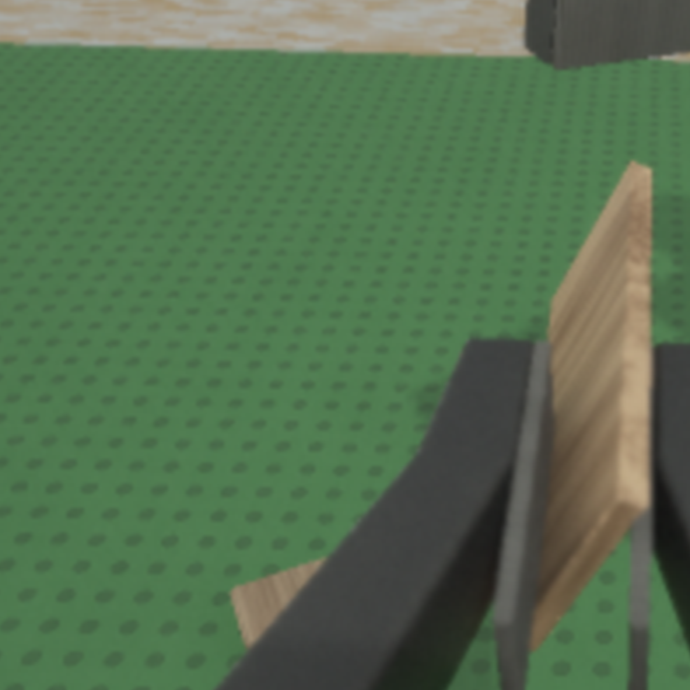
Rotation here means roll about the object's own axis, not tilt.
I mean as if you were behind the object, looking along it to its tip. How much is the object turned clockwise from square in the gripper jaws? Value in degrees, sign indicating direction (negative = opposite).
+26.6
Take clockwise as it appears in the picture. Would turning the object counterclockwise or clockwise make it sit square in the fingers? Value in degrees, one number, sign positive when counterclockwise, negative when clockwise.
+26.6
